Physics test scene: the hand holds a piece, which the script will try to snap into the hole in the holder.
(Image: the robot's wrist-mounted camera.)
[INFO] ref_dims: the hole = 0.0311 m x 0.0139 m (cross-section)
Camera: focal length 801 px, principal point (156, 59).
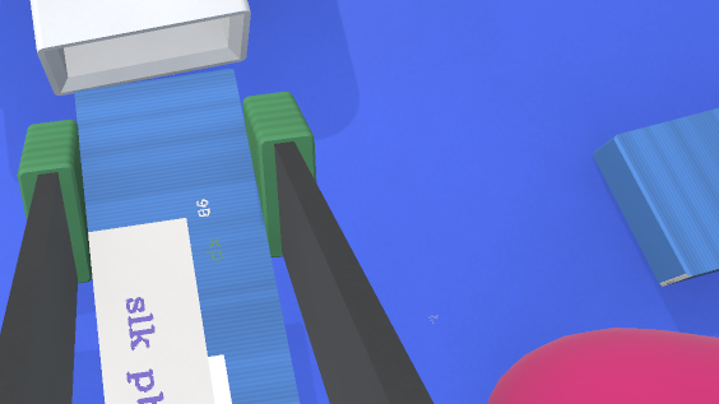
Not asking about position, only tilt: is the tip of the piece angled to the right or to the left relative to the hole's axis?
right

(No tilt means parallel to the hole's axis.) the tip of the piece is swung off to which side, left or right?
right

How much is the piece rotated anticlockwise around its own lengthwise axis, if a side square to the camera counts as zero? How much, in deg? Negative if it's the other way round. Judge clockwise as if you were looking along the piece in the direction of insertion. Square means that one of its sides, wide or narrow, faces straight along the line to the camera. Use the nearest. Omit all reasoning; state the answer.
0

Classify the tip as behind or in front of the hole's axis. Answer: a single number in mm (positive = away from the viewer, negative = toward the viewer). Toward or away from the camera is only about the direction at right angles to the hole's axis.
0.3

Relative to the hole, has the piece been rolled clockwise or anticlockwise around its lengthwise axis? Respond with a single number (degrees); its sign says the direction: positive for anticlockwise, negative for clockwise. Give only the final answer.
0

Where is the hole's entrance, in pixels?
(147, 55)

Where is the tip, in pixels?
(155, 90)

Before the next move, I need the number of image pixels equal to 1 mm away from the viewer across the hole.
2.4

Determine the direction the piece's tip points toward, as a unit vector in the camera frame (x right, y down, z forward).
[-0.13, -0.89, 0.44]

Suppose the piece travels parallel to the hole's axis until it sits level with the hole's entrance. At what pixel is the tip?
(148, 56)

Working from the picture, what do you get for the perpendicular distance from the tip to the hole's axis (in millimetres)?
0.3 mm
